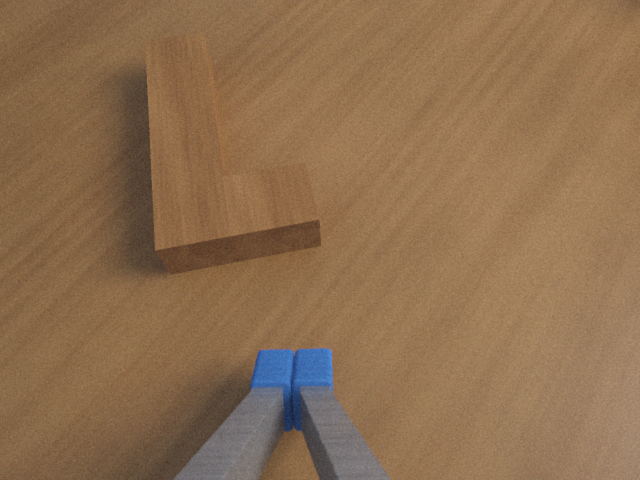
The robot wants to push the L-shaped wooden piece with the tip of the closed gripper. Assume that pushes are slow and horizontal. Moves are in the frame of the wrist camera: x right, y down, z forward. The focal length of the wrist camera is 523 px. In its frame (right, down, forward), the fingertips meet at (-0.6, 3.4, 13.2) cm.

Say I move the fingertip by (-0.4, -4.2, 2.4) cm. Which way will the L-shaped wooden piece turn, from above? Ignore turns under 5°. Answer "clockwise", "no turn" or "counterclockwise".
counterclockwise

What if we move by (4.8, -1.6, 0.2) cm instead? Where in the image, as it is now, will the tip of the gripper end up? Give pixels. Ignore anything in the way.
(482, 306)

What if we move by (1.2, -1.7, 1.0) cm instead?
(343, 299)
